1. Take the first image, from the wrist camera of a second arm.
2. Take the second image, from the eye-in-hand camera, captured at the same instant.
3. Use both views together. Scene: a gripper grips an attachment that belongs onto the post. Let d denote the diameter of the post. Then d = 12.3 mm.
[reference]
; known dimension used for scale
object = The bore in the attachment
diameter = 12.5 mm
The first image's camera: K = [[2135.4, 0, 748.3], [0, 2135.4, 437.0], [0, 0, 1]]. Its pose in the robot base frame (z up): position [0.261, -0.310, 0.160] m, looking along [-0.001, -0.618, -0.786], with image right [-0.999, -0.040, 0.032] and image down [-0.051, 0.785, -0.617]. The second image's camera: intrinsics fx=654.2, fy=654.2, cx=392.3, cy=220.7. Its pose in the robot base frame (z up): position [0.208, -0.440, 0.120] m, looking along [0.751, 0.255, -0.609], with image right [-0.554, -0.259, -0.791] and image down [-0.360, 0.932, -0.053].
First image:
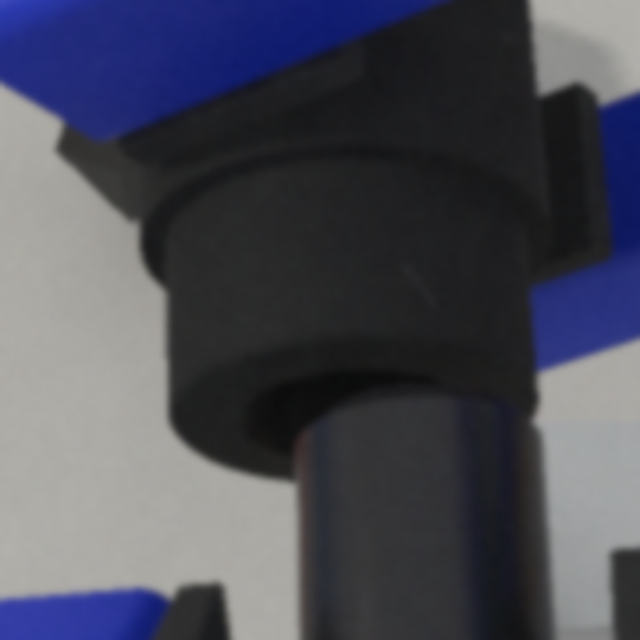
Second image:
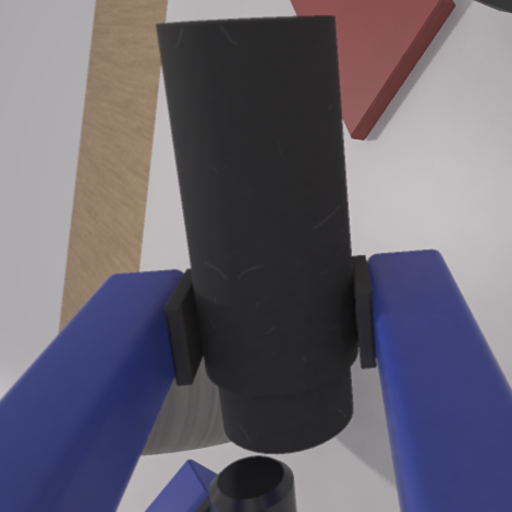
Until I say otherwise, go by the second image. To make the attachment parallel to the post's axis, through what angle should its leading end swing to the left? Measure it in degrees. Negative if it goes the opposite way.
1
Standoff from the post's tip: 4.5 mm

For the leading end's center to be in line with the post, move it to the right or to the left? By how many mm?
Left, 6.6 mm

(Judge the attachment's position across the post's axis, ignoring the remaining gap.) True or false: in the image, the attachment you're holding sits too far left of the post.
False
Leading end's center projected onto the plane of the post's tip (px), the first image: (359, 494)
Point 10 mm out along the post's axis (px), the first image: (413, 248)
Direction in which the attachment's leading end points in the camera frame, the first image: [0.11, 0.92, -0.38]
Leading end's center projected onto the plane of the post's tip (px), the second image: (291, 440)

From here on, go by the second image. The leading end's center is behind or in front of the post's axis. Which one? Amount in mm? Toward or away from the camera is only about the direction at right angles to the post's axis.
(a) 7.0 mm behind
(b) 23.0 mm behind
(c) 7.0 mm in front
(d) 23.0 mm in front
a

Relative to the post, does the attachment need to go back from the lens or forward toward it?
Forward toward the lens, 7.0 mm.
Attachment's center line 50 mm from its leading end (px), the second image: (255, 89)
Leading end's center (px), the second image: (289, 415)
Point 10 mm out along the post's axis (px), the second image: (244, 416)
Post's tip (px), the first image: (420, 423)
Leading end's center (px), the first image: (356, 417)
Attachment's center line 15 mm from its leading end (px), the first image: (345, 178)
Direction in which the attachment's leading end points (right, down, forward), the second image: [0.05, 0.96, 0.28]

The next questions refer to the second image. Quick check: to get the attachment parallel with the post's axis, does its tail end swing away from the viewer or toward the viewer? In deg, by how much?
Toward, 1 degree
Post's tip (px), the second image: (250, 476)

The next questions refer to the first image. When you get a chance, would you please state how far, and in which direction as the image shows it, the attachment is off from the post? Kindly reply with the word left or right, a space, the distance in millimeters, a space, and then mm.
left 3.2 mm
